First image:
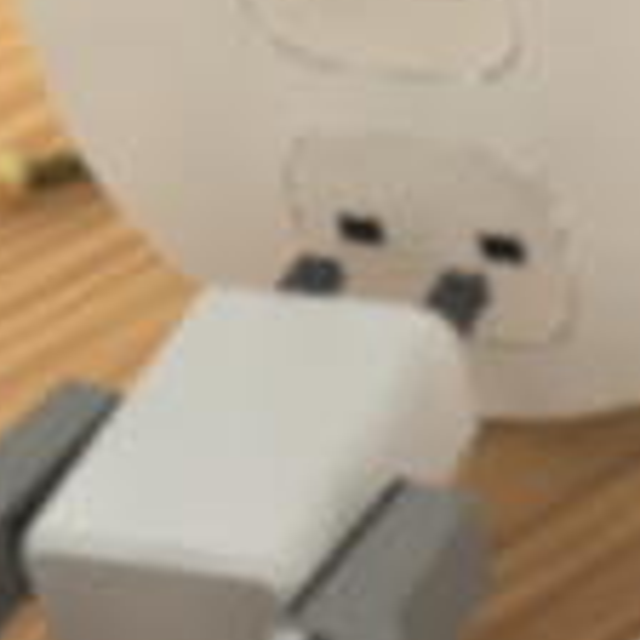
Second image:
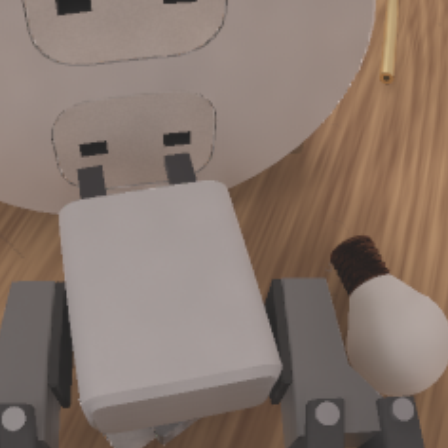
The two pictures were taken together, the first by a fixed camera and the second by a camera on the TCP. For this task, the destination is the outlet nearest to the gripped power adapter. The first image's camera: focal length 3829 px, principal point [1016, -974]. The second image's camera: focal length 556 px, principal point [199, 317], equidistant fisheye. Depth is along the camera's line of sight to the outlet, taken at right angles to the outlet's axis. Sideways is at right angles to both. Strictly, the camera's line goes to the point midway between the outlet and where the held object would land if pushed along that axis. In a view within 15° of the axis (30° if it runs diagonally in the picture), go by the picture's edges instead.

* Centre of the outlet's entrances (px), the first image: [431, 239]
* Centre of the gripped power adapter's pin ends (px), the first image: [396, 272]
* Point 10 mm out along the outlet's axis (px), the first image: [396, 288]
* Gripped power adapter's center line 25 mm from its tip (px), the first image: [312, 400]
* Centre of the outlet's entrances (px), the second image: [135, 143]
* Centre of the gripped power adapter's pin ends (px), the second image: [133, 164]
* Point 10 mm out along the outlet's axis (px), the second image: [139, 171]
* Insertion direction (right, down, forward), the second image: [-0.18, -0.88, 0.44]
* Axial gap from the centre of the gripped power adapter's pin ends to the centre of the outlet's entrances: 7.5 mm
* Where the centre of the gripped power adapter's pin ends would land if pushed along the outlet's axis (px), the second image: [130, 143]
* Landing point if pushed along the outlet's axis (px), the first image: [422, 236]

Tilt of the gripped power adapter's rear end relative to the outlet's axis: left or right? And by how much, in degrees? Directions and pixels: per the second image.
2° right

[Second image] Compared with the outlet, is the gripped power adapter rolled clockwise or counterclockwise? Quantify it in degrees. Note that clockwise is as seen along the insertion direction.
0°

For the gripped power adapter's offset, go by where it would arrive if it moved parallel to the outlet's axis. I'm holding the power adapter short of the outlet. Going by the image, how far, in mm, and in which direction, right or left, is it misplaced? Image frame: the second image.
1.3 mm, left

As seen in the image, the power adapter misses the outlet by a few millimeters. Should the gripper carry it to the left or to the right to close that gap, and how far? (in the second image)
To the right, 1.3 mm

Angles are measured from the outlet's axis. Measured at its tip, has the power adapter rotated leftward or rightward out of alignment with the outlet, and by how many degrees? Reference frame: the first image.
Leftward, 2°

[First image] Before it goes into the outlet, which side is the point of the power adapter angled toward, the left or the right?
It's angled toward the left.
